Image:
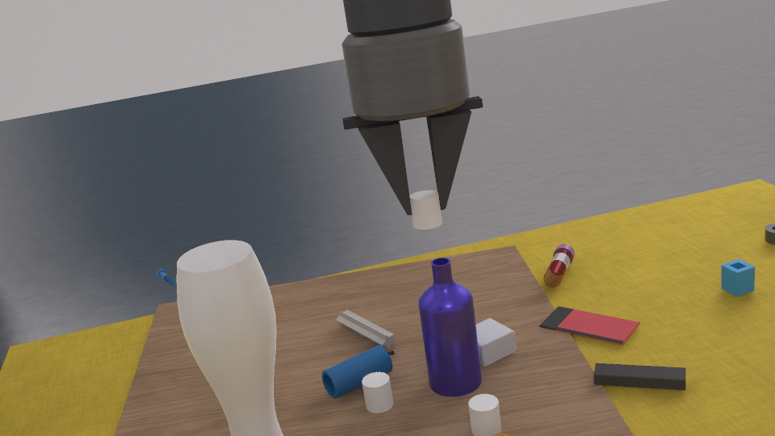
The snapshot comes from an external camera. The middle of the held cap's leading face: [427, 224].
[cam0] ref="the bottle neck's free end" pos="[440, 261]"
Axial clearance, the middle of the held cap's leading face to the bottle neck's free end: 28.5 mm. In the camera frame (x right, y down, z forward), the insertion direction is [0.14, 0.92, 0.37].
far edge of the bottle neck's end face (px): [440, 257]
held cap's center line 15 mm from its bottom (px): [424, 203]
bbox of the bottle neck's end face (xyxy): [431, 257, 450, 265]
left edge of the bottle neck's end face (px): [431, 262]
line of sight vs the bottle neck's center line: 65°
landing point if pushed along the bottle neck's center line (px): [432, 263]
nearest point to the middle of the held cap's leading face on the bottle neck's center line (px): [436, 223]
